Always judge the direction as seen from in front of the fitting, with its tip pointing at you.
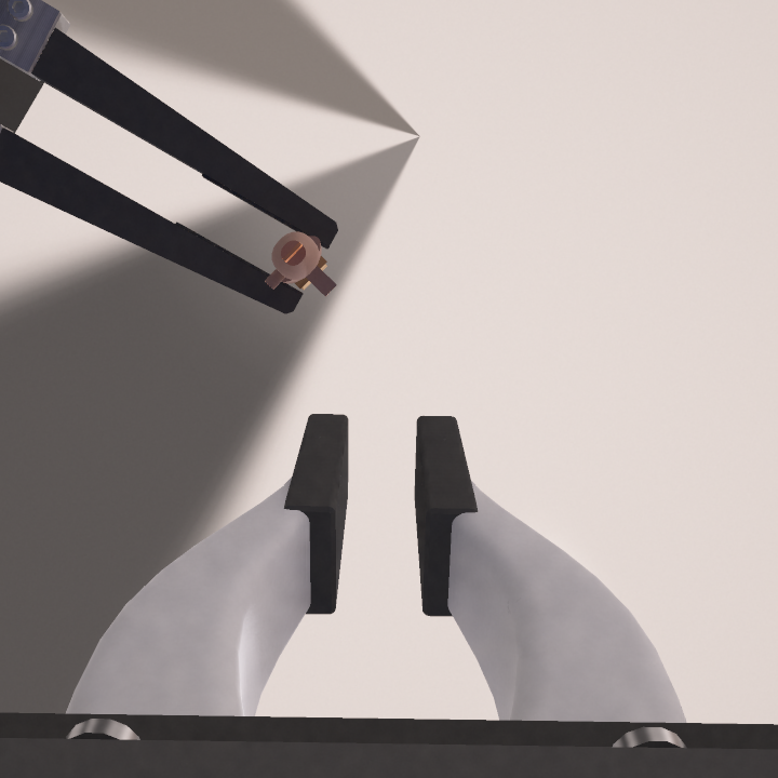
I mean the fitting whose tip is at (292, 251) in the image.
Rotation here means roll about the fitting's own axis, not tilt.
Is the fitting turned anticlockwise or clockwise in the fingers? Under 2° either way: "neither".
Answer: clockwise
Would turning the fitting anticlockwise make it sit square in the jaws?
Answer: yes
